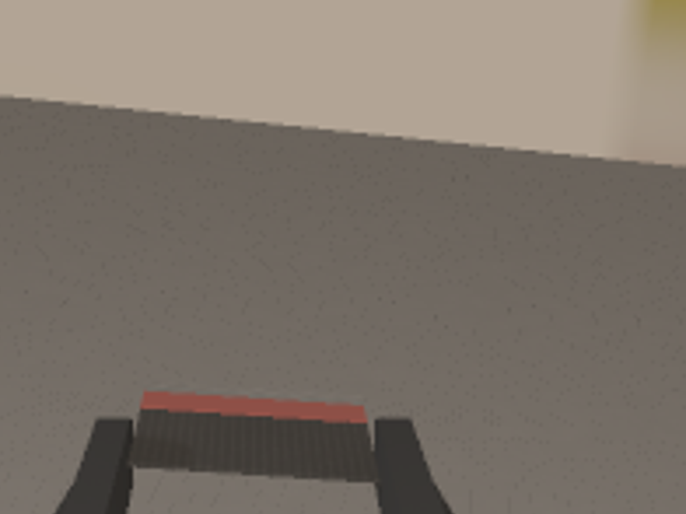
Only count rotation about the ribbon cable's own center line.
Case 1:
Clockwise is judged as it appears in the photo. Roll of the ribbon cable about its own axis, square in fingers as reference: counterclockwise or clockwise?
Clockwise
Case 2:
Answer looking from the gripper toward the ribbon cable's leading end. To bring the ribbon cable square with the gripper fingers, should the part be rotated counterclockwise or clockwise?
Counterclockwise
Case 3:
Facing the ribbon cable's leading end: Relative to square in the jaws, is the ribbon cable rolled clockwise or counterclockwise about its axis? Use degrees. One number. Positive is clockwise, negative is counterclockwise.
-4.1
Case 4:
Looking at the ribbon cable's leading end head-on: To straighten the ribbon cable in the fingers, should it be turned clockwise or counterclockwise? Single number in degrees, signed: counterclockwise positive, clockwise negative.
-4.1
